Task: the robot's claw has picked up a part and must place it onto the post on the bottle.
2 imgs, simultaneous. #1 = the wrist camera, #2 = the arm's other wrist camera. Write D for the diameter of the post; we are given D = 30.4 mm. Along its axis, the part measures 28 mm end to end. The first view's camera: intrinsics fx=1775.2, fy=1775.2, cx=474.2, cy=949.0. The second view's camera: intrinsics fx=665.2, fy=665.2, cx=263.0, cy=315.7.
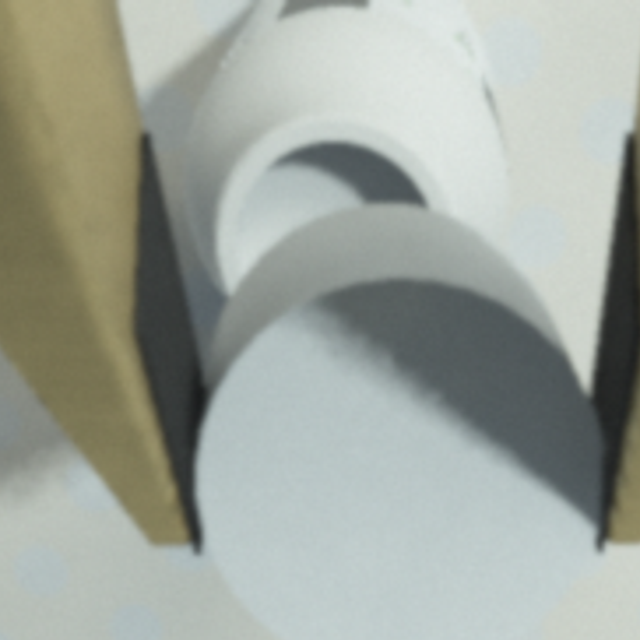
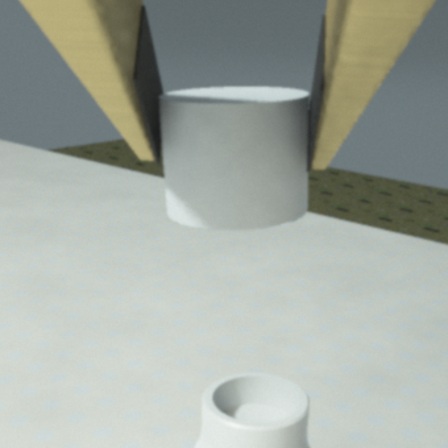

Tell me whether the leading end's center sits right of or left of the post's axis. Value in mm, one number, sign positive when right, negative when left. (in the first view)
7.1

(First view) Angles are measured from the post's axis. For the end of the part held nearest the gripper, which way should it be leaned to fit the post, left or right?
left
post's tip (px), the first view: (337, 250)
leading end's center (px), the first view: (387, 391)
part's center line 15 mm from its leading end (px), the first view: (395, 441)
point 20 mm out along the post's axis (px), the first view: (330, 292)
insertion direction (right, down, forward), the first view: [-0.02, -0.57, 0.82]
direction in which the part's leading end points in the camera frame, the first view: [-0.09, -0.56, 0.82]
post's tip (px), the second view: (256, 397)
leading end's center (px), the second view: (237, 210)
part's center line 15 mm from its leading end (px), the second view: (235, 149)
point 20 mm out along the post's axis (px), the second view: (259, 334)
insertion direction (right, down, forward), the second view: [-0.05, 0.91, 0.41]
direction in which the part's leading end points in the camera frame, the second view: [0.02, 0.91, 0.41]
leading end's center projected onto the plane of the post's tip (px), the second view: (231, 394)
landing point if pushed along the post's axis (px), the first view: (395, 257)
